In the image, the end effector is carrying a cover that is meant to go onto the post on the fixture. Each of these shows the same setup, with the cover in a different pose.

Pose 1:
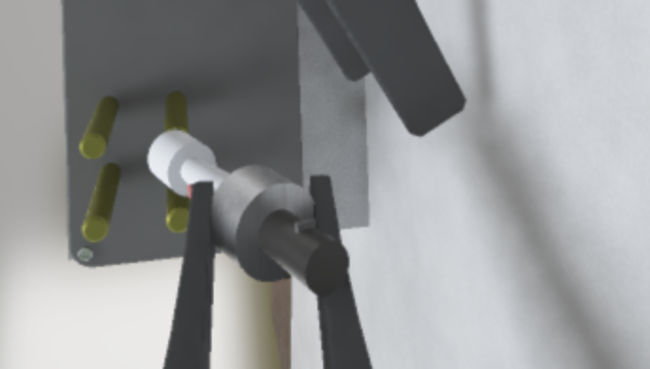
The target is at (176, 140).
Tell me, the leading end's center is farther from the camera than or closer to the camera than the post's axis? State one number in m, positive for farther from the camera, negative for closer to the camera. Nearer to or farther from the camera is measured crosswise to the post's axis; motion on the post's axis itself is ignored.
0.0000
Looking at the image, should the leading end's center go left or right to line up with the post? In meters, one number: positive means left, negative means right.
-0.0014
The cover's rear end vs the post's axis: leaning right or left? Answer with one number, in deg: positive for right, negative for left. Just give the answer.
21

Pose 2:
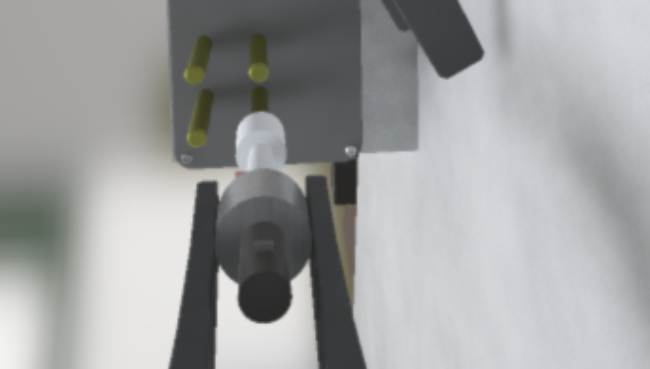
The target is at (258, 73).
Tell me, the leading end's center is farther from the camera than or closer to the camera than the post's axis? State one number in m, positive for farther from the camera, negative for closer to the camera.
0.0000
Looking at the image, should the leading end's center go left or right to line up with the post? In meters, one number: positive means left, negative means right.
0.0000
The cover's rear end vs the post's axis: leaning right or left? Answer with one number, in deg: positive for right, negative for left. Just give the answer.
0

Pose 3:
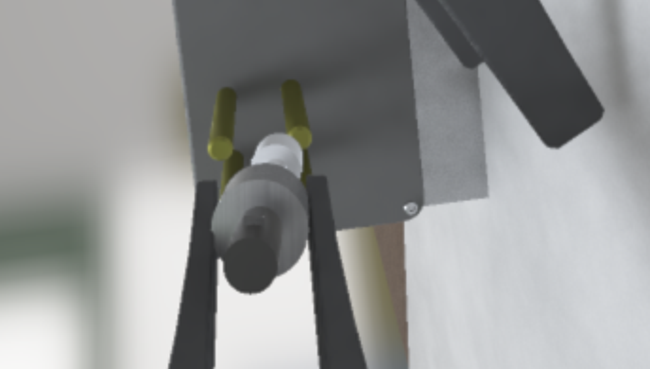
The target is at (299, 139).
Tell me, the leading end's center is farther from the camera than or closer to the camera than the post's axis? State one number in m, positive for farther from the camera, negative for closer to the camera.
0.0001
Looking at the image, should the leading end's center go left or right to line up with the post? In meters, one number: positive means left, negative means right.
-0.0063
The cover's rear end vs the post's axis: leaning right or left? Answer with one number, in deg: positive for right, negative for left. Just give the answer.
-5

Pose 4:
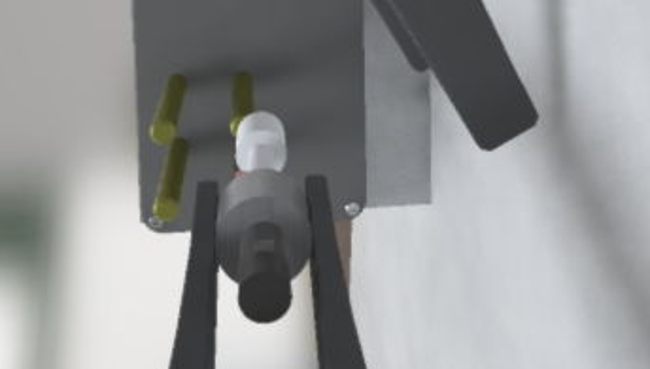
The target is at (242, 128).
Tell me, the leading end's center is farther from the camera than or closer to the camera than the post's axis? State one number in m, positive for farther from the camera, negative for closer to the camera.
-0.0018
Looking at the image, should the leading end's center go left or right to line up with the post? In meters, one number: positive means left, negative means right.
0.0048
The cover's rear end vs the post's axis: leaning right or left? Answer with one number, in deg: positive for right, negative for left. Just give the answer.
-1

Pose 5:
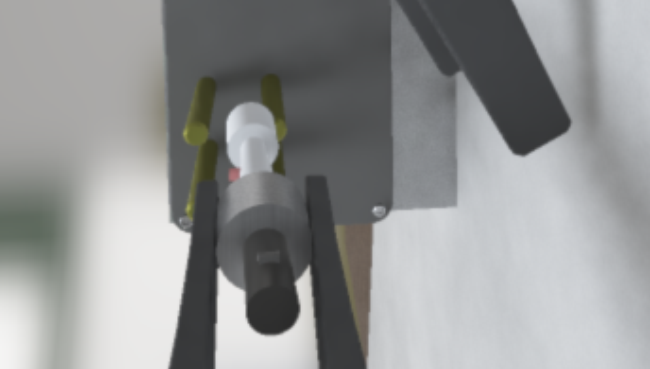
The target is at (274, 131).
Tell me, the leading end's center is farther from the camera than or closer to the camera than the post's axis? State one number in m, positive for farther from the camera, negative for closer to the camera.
-0.0070
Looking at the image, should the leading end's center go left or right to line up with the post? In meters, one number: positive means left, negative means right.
-0.0067
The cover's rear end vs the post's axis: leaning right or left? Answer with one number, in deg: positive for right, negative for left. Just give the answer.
3

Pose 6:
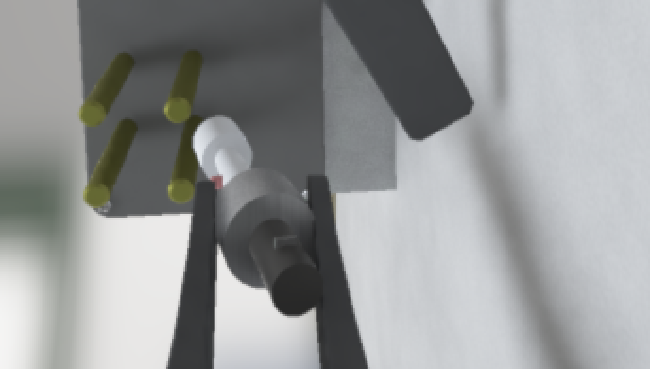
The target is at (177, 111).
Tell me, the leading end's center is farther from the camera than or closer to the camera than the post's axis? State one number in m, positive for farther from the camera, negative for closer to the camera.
0.0051
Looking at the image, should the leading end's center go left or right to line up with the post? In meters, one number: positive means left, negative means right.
0.0117
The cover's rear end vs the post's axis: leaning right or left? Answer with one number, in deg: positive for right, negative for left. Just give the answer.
13

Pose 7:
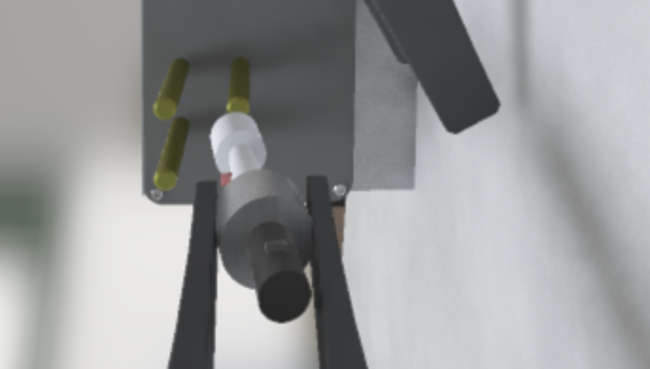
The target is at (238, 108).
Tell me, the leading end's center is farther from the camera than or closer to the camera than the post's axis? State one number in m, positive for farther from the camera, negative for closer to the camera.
-0.0030
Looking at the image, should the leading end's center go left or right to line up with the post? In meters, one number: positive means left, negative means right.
-0.0006
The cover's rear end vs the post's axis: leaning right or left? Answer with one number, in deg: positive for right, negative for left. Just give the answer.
8
